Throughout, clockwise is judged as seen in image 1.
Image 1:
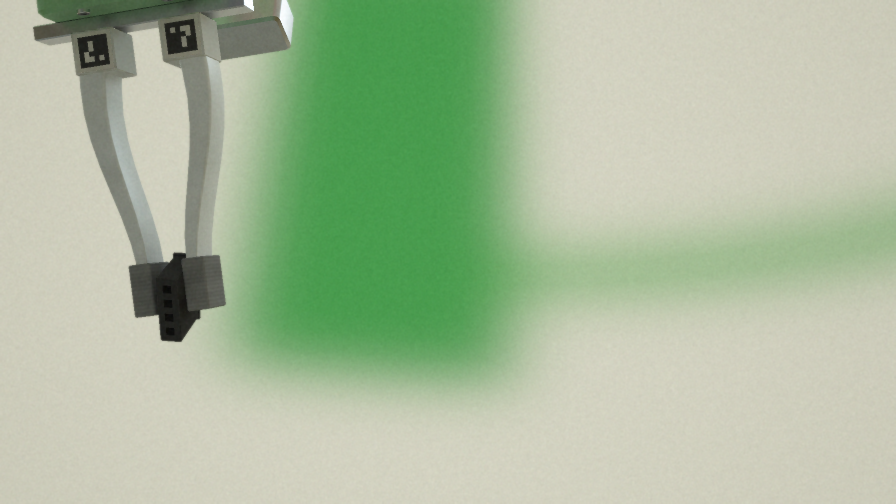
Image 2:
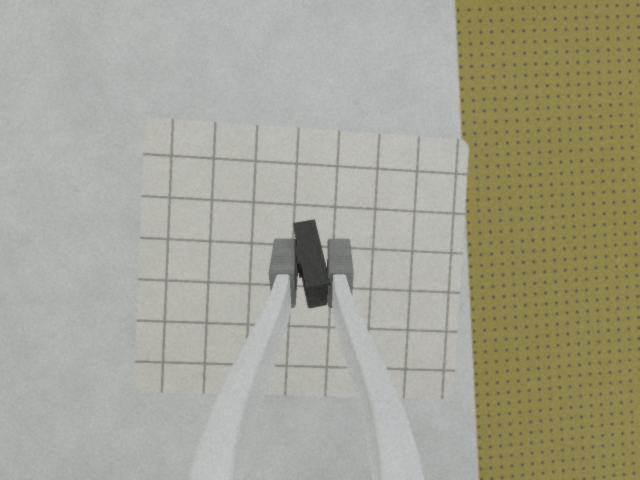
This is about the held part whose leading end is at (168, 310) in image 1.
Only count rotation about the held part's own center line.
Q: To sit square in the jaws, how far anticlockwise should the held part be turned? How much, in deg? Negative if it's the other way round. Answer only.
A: 12
